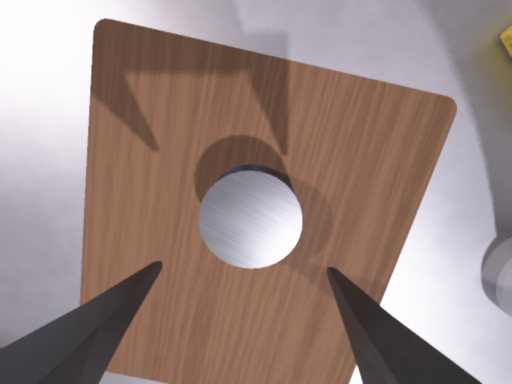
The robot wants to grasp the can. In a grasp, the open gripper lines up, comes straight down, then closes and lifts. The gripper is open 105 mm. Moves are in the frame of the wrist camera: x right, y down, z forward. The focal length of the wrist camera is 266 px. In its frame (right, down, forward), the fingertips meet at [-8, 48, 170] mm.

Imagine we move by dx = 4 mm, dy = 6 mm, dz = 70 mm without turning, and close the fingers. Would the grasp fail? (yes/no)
yes

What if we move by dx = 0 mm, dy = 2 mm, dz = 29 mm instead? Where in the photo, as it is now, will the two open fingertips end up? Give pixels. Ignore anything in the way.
[175, 256] and [316, 261]

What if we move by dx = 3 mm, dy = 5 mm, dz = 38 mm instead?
[182, 256] and [317, 261]
